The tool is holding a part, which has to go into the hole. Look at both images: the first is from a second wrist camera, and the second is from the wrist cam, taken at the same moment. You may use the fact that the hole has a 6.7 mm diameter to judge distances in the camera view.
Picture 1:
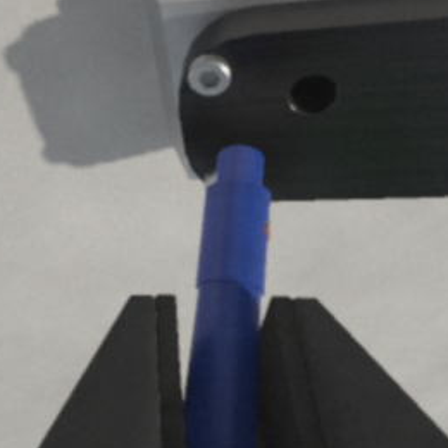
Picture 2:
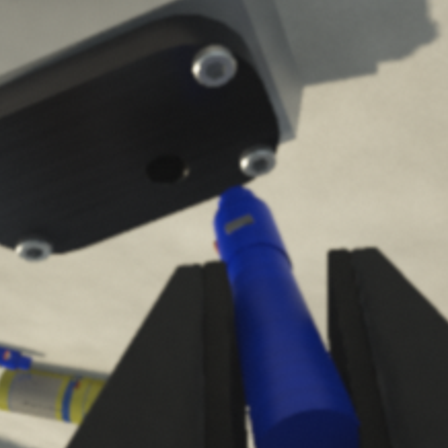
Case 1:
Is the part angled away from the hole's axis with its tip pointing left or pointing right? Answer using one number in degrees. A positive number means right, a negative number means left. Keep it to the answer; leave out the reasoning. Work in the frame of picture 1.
+4
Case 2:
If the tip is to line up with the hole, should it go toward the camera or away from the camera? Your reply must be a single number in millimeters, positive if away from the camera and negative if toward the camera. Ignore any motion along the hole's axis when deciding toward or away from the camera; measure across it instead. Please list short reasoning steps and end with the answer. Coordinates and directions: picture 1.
Picture 1: tip at x=240, y=156, hole at x=312, y=95
Picture 2: tip at x=237, y=203, hole at x=166, y=170
Let g be the gap along the axis, d the offset away from picture 1's camera, and s the offset to the right in picture 1
s ≈ -9.9 mm
In picture 1 it looks 6.4 mm out along the axis: 0.58 g + 0.81 d + 0.08 s = 6.4
In picture 2 it looks 6.4 mm out along the axis: 0.7 g - 0.68 d + 0.22 s = 6.4
Solving: g = 12.3 mm, d = 0.1 mm
Answer: -0.1
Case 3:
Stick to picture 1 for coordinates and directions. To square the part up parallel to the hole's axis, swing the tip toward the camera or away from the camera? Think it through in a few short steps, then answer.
If it were straight, the part would be seen about 41° from end-on
It's seen about 62° from end-on
Its tail end leans 62 - 41 = 21° away from the camera, so its tip points toward the camera
Answer: Away
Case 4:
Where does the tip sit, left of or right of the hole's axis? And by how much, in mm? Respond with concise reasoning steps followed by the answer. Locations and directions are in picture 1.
Tip at x=240, y=156, hole at x=312, y=95
Gap along the axis ≈ 12.4 mm
Pushed straight in, it lands at x=242, y=101
Its miss has a component of 70.2 px left
Scale that way ≈ 7.07 px/mm
Offset = 70.2 / 7.07 = 9.9 mm
Answer: Left, 9.9 mm
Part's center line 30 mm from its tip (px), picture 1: x=221, y=392
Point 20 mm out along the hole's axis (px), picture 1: x=323, y=192
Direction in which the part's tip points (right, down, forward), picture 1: [0.13, -0.92, 0.38]
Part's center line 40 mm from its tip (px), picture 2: x=300, y=416
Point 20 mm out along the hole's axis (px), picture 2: x=182, y=270
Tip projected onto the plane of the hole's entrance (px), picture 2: x=222, y=147
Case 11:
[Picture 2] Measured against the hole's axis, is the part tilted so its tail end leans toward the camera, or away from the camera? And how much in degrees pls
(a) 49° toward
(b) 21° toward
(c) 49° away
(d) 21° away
b
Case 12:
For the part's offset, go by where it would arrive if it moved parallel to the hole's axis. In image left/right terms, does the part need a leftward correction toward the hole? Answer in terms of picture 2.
Yes
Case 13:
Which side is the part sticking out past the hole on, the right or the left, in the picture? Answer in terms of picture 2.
right
